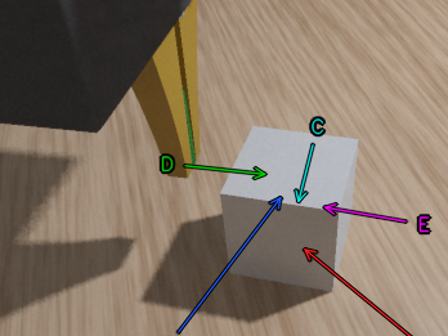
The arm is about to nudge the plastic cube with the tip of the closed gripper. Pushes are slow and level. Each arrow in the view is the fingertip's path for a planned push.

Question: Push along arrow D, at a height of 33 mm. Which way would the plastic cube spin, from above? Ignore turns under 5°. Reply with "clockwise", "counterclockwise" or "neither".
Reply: neither
